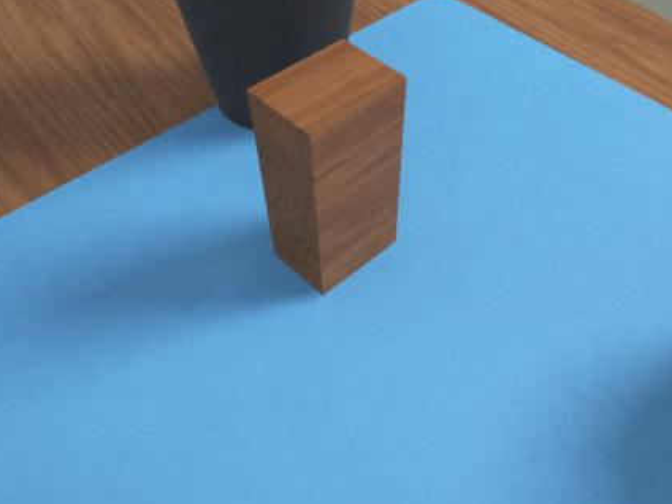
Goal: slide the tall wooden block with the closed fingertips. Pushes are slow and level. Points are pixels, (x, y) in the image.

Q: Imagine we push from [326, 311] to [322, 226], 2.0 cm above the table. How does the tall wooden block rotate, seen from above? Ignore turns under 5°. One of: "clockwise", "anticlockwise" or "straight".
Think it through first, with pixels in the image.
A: In the image, it goes mostly up.
The center of mass is at [332, 176]. Projected to the push's height, it's at [333, 212].
The push's line passes left of the center of mass.
Pushing up, left of the center of mass, turns it clockwise.
Answer: clockwise
